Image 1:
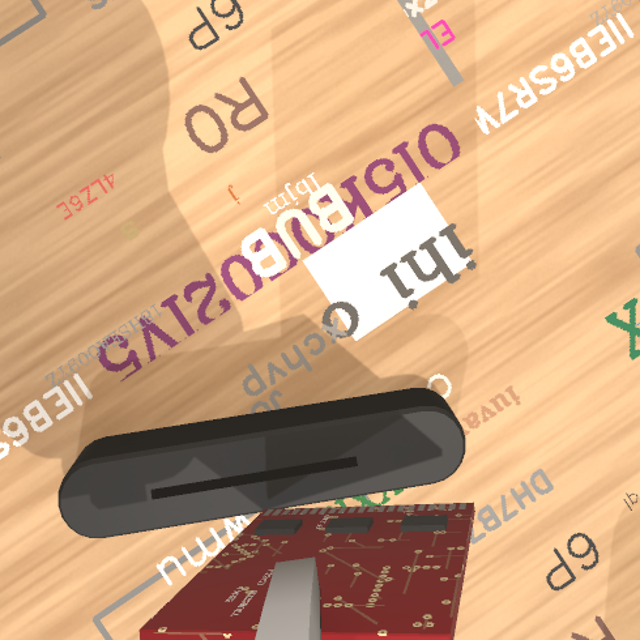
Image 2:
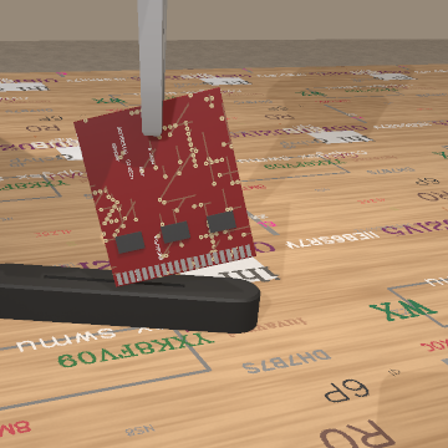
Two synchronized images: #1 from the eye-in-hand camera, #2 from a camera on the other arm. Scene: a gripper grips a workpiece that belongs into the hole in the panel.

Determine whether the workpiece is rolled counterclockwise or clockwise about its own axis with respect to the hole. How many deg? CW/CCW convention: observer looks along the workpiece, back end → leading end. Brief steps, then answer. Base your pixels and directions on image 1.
Across its leading end, its midline runs from (266, 513) to (473, 506)
Matched to the hole, that would run from (266, 513) to (473, 506)
So it's rolled about 0°
Answer: 0°
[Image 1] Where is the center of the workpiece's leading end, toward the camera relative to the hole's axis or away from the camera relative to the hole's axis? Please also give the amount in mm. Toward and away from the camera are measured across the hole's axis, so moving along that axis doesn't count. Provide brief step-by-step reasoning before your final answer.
Image 1: leading end at (365, 510), hole at (254, 477)
Image 2: leading end at (186, 271), hole at (114, 281)
Let g be the gap along the axis, d the offset away from image 1's camera, and s the offset to the right in image 1
s ≈ 22.6 mm
In image 1 it looks 4.3 mm out along the axis: 0.45 g + 0.88 d - 0.14 s = 4.3
In image 2 it looks 3.5 mm out along the axis: 0.9 g - 0.42 d - 0.07 s = 3.5
Solving: g = 7.8 mm, d = 4.5 mm
Answer: away, 4.5 mm
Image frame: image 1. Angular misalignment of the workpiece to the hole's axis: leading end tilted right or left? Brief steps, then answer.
Leading end at (365, 510)
30 mm back along its center line: (326, 573)
If it were straight, that would be at (387, 613)
The difference has a component of 57.8 px left
At about 6.26 px/mm, that's 57.8 / 6.26 = 9.2 mm
Its back end leans asin(9.2 / 30) = 18° that way, so its leading end points right
Answer: right
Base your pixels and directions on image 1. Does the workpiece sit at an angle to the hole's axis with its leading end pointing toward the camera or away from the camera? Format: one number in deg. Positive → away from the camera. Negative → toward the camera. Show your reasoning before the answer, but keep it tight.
Leading end at (365, 510)
30 mm back along its center line: (326, 573)
If it were straight, that would be at (387, 613)
The difference has a component of 36.9 px toward the camera
At about 6.29 px/mm, that's 36.9 / 6.29 = 5.9 mm
Its back end leans asin(5.9 / 30) = 11° that way, so its leading end points away from the camera
Answer: 11
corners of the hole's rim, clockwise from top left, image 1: (150, 489), (356, 456), (357, 466), (152, 499)
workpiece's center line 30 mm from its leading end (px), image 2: (162, 174)
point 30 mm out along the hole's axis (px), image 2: (116, 190)
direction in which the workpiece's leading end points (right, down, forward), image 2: [0.23, 0.95, 0.22]
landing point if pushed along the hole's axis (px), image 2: (184, 294)
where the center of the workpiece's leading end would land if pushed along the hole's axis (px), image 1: (361, 490)
